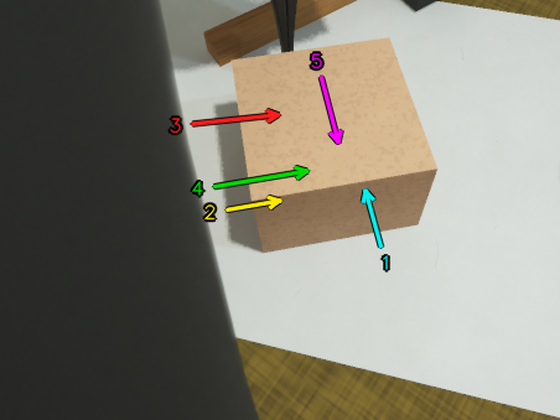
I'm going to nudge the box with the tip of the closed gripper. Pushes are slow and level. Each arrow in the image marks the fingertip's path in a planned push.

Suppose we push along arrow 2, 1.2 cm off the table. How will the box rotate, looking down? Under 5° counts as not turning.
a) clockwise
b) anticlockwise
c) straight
b
